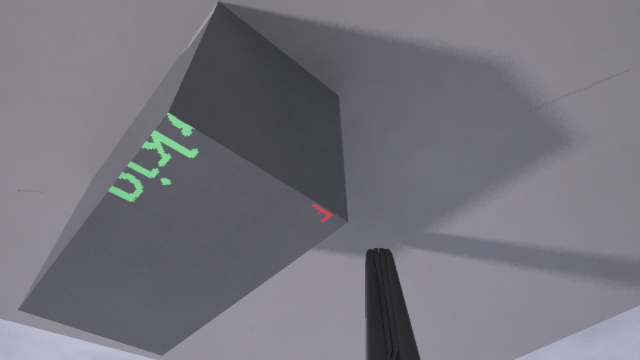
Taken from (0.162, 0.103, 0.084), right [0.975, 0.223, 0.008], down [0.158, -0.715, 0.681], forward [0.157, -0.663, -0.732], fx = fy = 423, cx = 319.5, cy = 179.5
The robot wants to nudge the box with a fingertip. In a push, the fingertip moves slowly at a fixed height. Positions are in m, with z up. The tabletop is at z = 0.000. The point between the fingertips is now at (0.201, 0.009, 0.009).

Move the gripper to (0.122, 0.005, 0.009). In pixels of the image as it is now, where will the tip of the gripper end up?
(92, 225)

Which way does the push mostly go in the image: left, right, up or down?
left

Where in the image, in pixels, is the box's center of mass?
(187, 196)

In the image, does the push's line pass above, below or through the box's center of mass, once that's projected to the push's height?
Below it

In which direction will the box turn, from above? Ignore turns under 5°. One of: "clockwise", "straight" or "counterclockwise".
clockwise

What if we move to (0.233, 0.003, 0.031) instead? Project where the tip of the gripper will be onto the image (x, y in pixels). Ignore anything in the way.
(489, 348)

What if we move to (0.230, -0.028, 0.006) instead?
(419, 321)

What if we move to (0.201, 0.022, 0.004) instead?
(390, 216)

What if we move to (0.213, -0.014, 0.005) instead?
(386, 292)
